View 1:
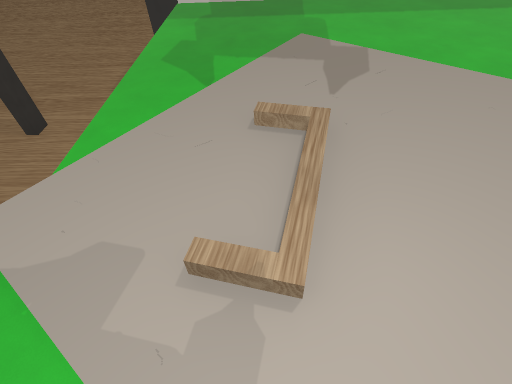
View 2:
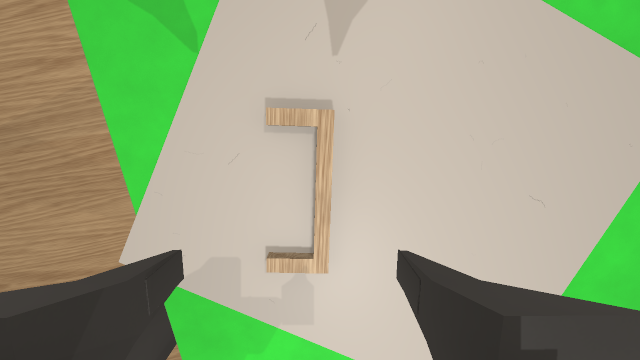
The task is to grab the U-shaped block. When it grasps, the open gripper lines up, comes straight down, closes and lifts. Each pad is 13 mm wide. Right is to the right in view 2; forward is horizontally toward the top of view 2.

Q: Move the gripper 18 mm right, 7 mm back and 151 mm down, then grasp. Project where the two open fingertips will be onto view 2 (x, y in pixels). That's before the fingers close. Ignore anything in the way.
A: (278, 195) and (368, 196)

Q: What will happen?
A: It's held firmly, and lifts cleanly.
